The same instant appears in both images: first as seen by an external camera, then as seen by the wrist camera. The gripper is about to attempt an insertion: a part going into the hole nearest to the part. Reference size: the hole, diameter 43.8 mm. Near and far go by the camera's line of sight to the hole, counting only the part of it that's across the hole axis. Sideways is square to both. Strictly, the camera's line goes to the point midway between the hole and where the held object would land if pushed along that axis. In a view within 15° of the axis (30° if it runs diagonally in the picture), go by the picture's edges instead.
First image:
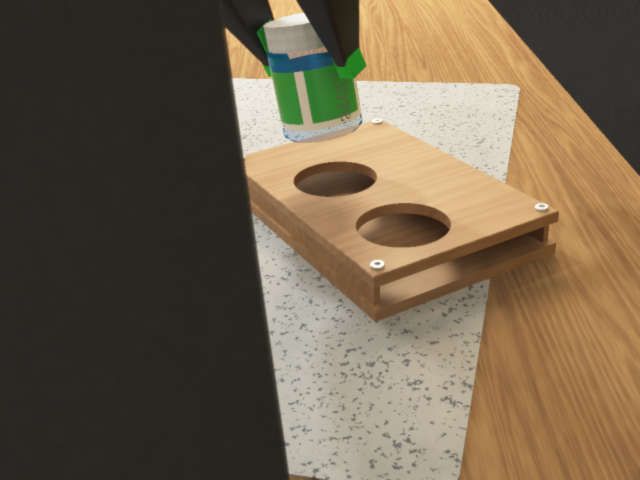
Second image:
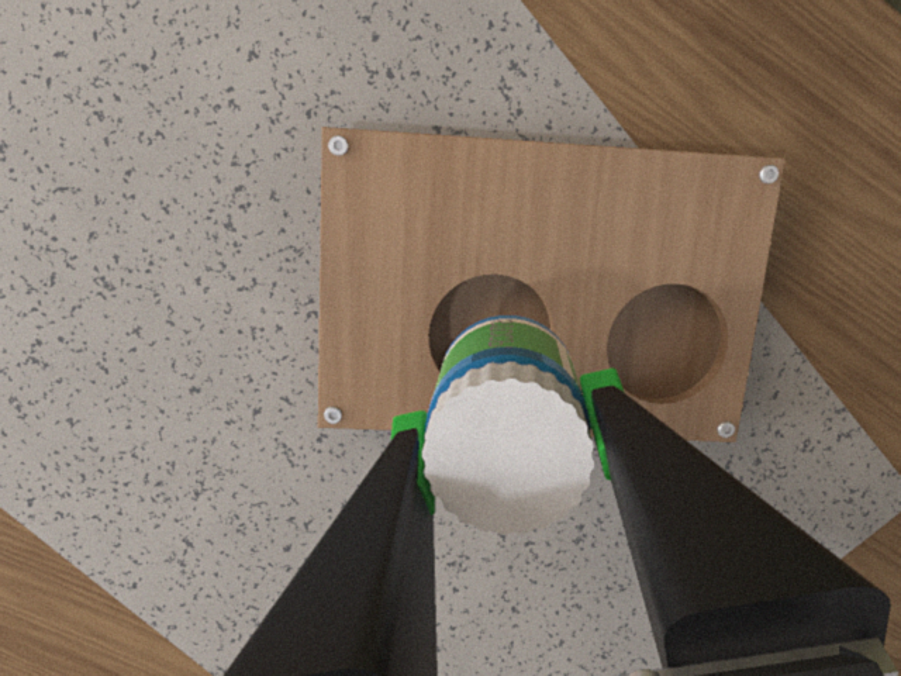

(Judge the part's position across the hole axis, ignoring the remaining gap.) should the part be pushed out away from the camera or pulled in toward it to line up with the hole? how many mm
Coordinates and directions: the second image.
pulled in toward the camera, 6.0 mm

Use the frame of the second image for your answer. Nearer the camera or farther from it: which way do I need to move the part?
Nearer the camera.

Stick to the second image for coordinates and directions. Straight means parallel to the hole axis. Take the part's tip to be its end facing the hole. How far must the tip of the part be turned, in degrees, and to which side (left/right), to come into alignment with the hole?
8 degrees, left

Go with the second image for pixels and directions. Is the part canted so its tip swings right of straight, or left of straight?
Right
